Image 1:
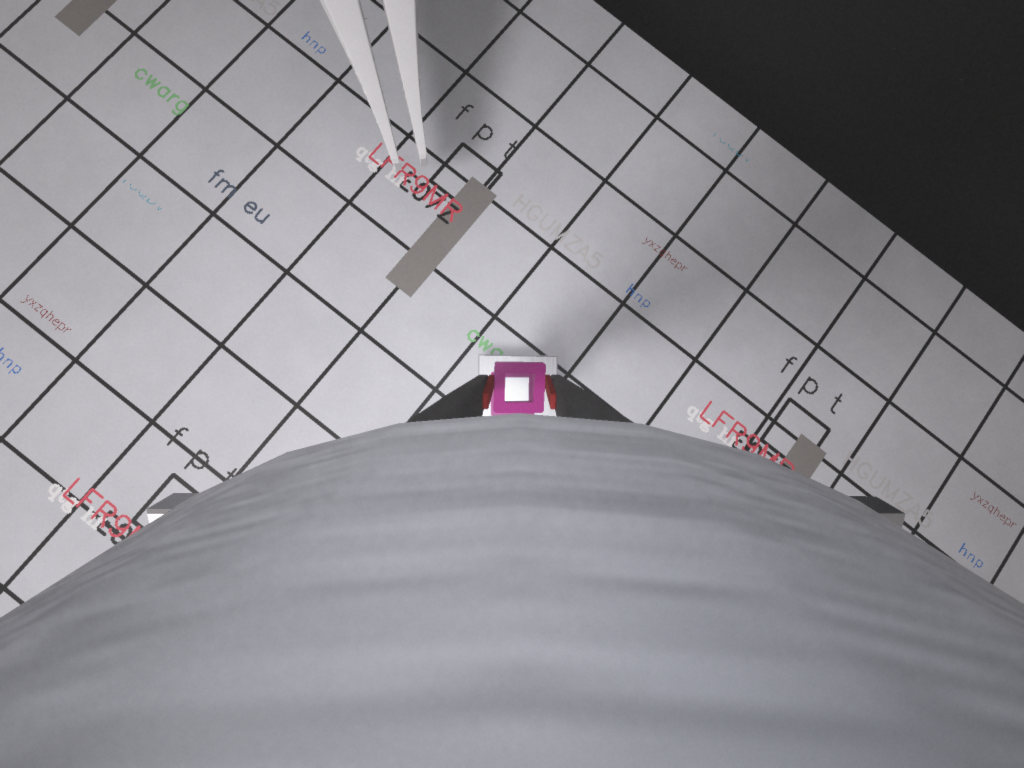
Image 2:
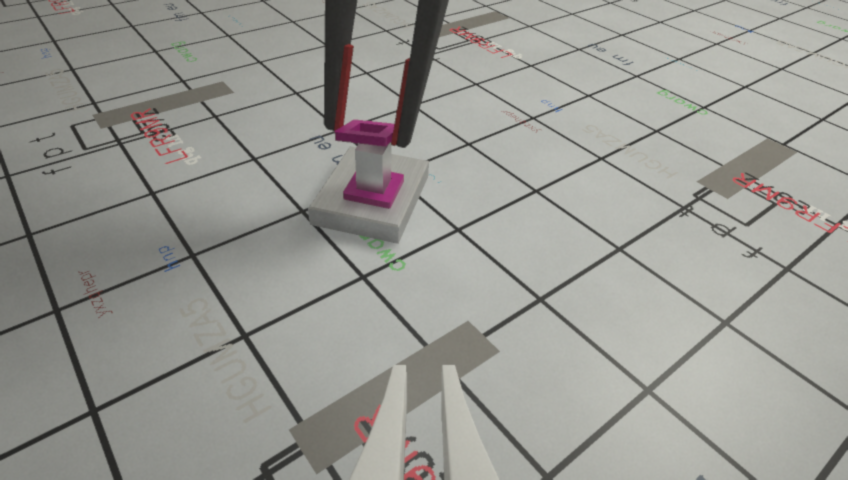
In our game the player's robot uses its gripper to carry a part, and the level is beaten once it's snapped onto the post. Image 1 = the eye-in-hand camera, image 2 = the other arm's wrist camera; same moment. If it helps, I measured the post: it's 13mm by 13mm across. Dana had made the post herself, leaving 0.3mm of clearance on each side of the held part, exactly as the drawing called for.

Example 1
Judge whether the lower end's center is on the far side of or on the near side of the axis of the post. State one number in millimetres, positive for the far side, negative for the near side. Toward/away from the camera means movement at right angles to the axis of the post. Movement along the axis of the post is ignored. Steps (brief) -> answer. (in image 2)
Lower end at x=369, y=136, post at x=373, y=144
Gap along the axis ≈ 5.0 mm
Pushed straight on, it lands at x=369, y=146
Its miss has a component of 1.5 px to the near side
Scale that way ≈ 1.22 px/mm
Offset = 1.5 / 1.22 = 1.2 mm
Answer: -1.2

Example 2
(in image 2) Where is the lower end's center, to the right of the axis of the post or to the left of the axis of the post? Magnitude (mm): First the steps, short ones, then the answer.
Lower end at x=369, y=136, post at x=373, y=144
Gap along the axis ≈ 5.0 mm
Pushed straight on, it lands at x=369, y=146
Its miss has a component of 4.0 px left
Scale that way ≈ 2.23 px/mm
Offset = 4.0 / 2.23 = 1.8 mm
Answer: left, 1.8 mm

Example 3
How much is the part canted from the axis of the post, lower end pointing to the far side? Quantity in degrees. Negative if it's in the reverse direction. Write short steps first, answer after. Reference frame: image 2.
Lower end at x=369, y=136
10 mm back along its center line: x=369, y=114
If it were straight, that would be at x=368, y=116
The difference has a component of 3.3 px to the far side
At about 1.18 px/mm, that's 3.3 / 1.18 = 2.8 mm
Its back end leans asin(2.8 / 10) = 16° that way, so its lower end points to the near side
Answer: -16

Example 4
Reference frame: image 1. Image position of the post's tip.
x=515, y=390

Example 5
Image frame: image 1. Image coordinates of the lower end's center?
x=518, y=386

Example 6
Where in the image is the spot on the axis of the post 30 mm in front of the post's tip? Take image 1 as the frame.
x=519, y=385

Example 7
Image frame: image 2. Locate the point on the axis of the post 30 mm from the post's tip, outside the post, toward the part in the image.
x=372, y=83

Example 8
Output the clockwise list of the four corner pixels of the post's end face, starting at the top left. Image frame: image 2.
x=364, y=135, x=391, y=140, x=382, y=155, x=354, y=149

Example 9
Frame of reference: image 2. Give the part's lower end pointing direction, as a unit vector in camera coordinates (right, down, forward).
[-0.04, 0.90, 0.44]

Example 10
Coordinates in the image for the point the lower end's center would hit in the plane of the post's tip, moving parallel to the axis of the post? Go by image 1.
x=517, y=387

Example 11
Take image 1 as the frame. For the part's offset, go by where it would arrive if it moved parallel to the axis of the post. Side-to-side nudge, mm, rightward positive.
-1.3 mm

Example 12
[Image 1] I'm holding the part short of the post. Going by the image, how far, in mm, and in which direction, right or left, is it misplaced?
1.3 mm, right

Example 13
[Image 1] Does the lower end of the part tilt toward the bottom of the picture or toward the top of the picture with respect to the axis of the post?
up

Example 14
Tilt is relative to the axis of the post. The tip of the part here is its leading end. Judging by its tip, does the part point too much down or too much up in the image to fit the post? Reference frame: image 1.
up
